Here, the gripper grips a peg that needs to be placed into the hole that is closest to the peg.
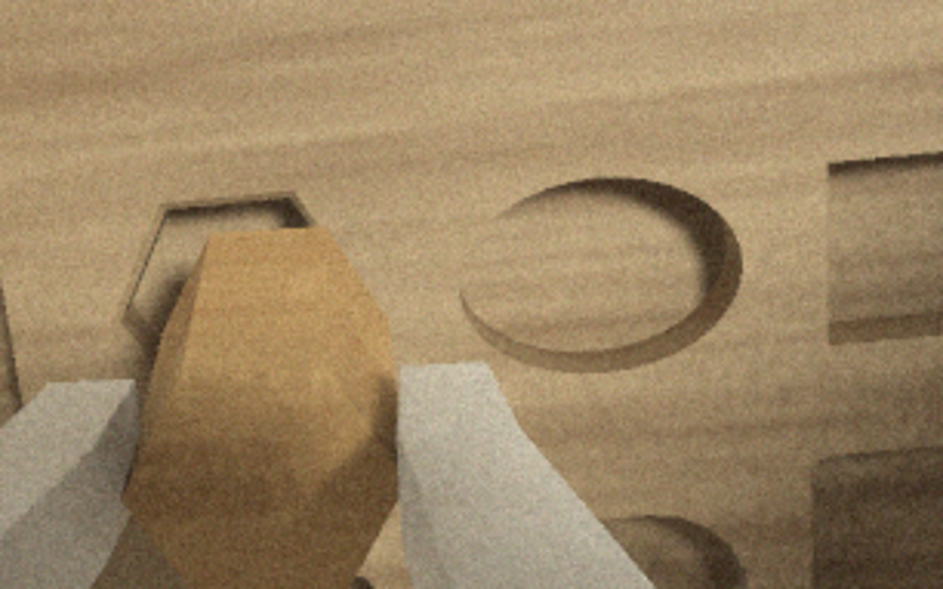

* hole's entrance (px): [240, 311]
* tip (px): [275, 326]
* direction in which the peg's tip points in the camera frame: [-0.03, -0.44, 0.90]
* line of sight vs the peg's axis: 18°
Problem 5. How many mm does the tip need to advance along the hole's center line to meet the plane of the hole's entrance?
Hard to tell when looking along the axis: about 0 to 21 mm. A look from the side would settle it.
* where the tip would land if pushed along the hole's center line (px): [282, 298]
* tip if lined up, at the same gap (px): [230, 340]
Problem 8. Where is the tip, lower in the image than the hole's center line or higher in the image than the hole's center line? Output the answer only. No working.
higher
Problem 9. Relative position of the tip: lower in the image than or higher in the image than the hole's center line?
higher
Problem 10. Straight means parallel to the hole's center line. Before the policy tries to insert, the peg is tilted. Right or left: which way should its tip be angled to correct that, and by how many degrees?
Right, 2 degrees
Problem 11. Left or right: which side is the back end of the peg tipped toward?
Right
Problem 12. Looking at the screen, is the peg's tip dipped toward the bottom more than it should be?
No
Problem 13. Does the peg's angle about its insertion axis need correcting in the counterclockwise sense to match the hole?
Yes.
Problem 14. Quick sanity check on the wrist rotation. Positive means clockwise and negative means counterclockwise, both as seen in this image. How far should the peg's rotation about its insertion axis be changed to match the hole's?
-2°
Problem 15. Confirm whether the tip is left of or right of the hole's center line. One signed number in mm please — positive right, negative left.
+5.5
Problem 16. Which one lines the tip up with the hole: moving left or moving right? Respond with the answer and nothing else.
left
